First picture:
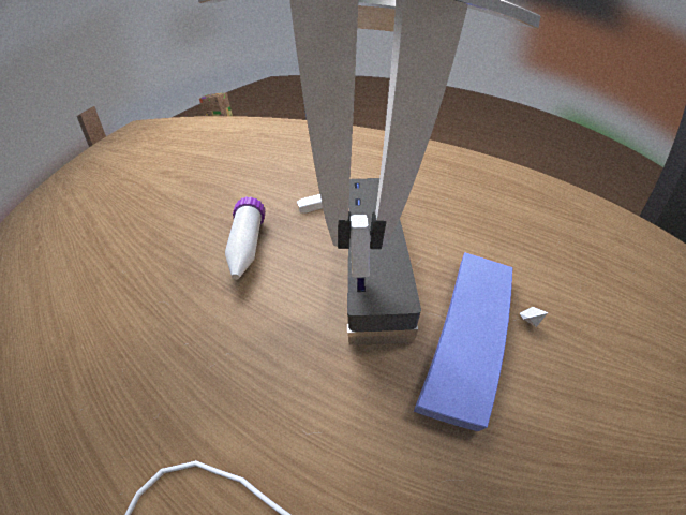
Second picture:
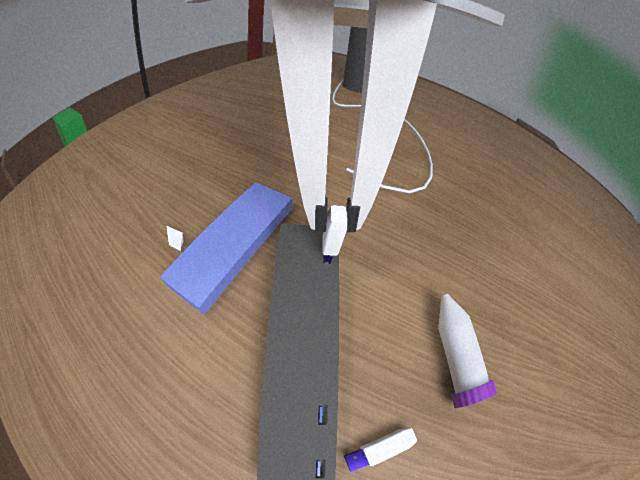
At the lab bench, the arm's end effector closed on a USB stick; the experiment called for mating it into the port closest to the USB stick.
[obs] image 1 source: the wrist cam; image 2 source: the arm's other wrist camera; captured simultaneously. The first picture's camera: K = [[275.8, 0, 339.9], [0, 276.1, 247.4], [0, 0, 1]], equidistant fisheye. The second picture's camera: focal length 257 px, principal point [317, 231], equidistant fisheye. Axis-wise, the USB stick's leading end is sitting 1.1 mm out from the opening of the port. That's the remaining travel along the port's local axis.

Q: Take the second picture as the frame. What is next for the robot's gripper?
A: Twist the USB stick 2.1° clockwise, as seen from its rear end. Then guide it straight in.
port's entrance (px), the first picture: [360, 284]
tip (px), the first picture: [360, 283]
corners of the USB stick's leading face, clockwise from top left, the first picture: [356, 277], [363, 276], [364, 290], [357, 290]
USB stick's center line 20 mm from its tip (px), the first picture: [360, 259]
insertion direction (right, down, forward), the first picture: [0.06, 0.78, 0.63]
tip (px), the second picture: [327, 254]
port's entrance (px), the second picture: [327, 255]
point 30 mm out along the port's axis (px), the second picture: [333, 231]
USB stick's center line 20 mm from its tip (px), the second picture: [331, 239]
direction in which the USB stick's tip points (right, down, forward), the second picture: [-0.10, 0.55, 0.83]
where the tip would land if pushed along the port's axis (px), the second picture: [327, 255]
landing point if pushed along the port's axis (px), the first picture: [360, 284]
